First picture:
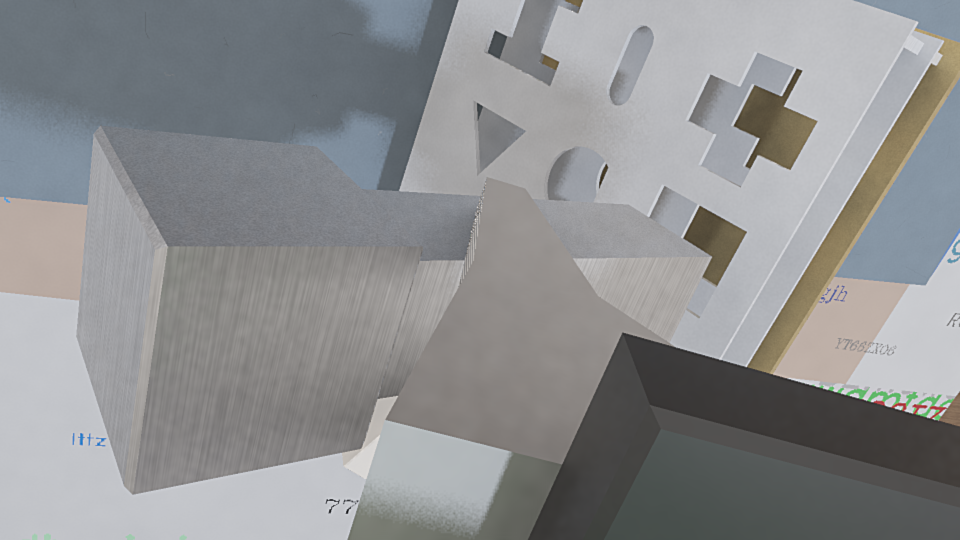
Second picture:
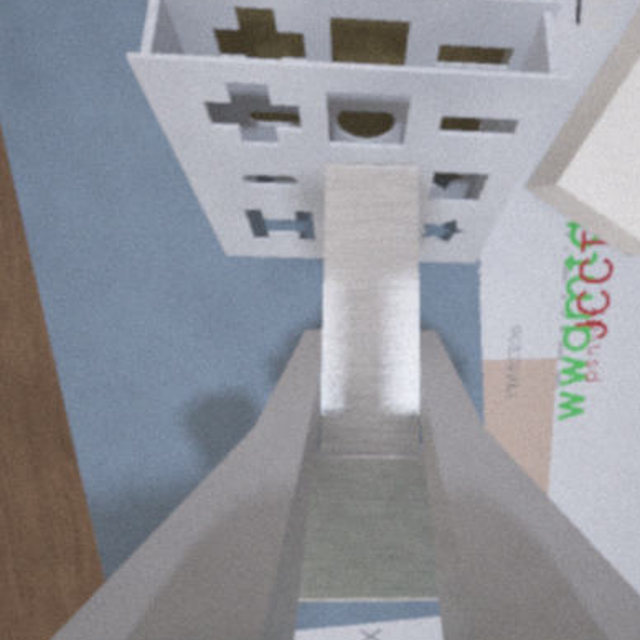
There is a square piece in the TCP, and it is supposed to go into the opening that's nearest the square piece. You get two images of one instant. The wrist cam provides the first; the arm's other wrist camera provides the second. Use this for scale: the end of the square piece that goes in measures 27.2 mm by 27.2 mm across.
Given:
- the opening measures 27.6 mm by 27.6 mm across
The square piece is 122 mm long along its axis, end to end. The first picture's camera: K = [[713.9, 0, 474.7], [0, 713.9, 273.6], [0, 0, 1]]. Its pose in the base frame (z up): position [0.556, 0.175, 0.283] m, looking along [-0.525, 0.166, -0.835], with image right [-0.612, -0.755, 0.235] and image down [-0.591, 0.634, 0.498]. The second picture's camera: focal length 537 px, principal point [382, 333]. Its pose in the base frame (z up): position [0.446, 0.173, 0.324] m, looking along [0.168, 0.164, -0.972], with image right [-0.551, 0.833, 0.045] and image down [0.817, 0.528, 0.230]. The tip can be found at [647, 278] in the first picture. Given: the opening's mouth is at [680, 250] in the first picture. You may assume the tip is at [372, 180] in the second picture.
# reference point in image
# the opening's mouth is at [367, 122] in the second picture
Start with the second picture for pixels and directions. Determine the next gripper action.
Tilt the square piece's back end 10.1° toward the camera, pivoting on its tip. Move the square piece 1.8 mm left and 6.2 mm away from the camera. Then slide it straight in.
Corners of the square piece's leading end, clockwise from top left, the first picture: [631, 209], [709, 258], [664, 349], [595, 295]
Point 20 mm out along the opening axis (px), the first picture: [645, 257]
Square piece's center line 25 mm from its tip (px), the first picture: [578, 281]
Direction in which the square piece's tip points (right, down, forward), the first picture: [0.78, -0.02, 0.63]
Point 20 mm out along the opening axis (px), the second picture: [366, 172]
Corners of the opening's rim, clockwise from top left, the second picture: [325, 91], [411, 95], [403, 148], [329, 145]
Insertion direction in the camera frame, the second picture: [0.01, -0.95, 0.30]
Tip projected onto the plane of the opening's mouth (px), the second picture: [373, 110]
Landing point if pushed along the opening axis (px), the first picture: [696, 267]
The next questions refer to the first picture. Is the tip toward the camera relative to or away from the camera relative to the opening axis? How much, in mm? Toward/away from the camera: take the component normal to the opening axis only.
Toward, 3.6 mm
